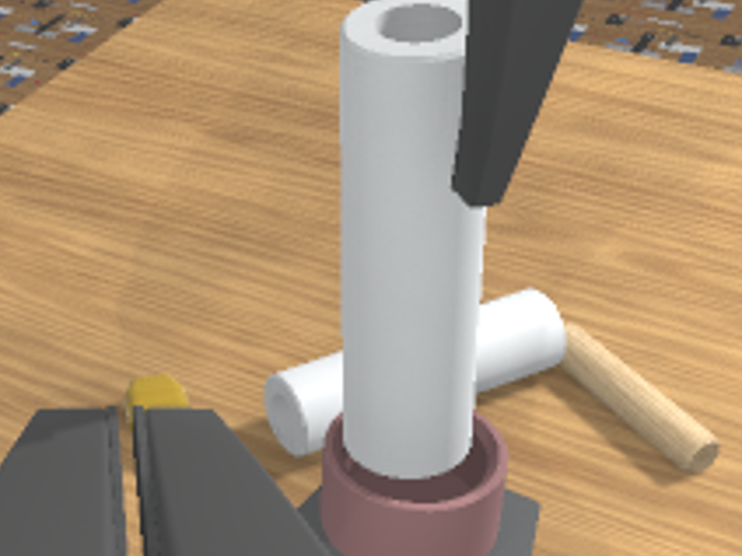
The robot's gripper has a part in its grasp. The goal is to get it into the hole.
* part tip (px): (406, 435)
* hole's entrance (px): (415, 447)
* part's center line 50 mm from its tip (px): (412, 207)
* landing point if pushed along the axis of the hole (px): (406, 442)
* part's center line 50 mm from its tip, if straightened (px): (428, 204)
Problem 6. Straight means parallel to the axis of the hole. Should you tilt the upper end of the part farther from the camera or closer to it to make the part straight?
farther
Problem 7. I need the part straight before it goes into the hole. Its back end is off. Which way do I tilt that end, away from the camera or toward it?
Away from the camera.
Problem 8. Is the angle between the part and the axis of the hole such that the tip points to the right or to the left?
right
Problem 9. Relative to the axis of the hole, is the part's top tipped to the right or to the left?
left
